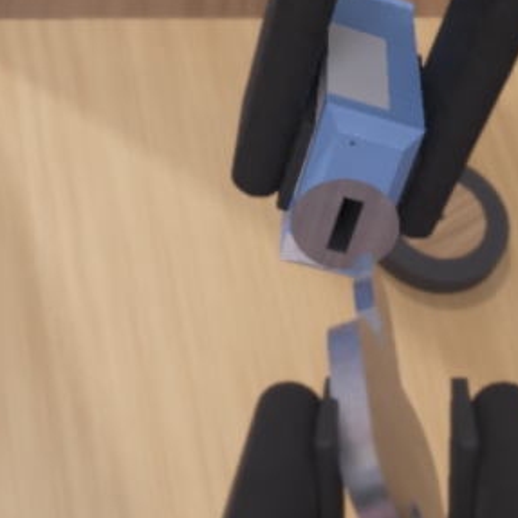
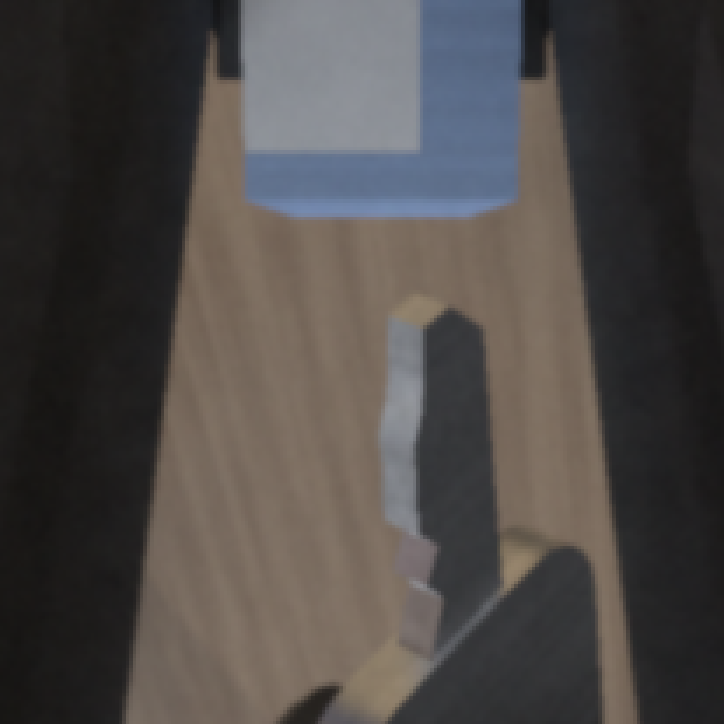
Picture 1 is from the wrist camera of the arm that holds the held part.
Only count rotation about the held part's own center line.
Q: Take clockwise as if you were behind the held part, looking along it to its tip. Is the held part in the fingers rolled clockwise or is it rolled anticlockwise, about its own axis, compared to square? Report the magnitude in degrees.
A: 20° anticlockwise
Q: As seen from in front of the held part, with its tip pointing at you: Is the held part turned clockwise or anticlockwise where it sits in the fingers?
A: clockwise
